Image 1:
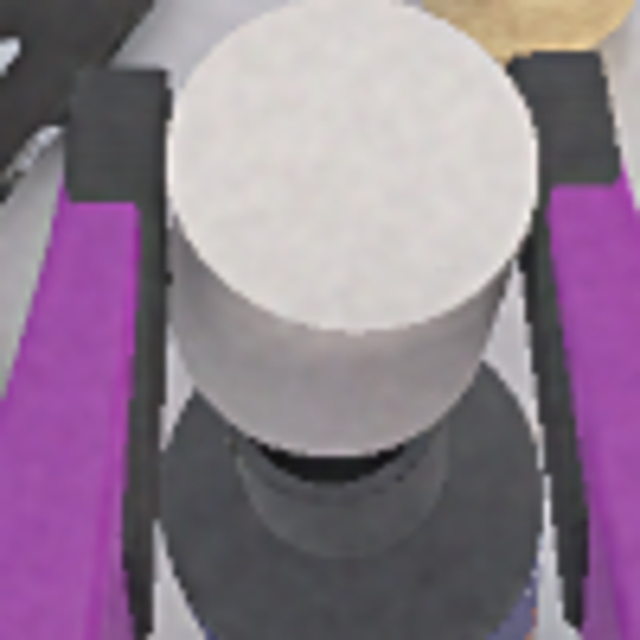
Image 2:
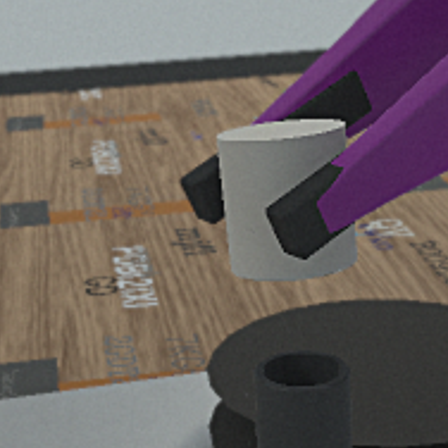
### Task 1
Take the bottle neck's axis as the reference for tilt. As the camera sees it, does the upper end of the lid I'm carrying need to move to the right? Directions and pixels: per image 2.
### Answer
Yes

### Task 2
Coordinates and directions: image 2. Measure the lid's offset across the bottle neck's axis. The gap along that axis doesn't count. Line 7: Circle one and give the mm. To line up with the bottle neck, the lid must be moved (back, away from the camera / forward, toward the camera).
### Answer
Forward, toward the camera, 1 mm

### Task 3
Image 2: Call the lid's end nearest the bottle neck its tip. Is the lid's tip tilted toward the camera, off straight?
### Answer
Yes.

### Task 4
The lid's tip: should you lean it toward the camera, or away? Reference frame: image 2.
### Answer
away

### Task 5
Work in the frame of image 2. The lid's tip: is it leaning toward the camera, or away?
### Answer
toward
